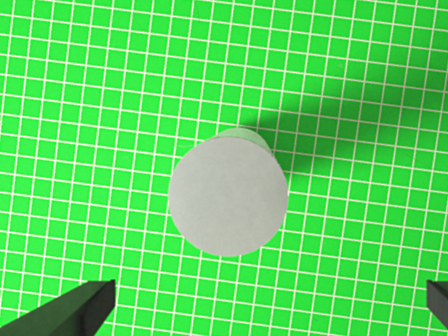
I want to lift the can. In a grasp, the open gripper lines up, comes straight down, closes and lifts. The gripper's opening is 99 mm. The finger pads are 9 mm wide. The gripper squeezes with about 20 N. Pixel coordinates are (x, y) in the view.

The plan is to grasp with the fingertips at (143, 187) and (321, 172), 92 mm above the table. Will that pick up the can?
Yes
